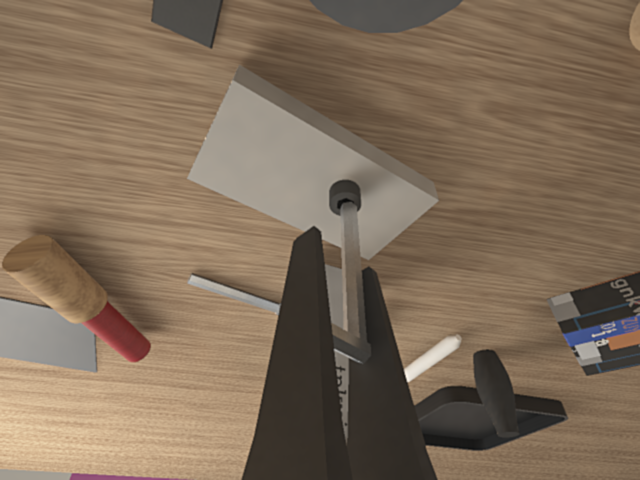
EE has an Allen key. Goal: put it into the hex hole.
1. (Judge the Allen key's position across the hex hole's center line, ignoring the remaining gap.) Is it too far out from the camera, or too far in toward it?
Too far out from the camera, 1.1 mm.
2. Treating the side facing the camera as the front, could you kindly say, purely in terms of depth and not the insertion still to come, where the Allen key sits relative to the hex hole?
Behind it
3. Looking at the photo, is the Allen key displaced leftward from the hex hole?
No
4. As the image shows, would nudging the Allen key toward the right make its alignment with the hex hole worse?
Yes
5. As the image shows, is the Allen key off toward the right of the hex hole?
Yes
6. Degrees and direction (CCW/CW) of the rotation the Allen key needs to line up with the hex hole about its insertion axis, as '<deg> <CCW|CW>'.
13 CCW
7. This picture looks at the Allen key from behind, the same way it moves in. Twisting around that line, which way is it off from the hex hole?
Clockwise.
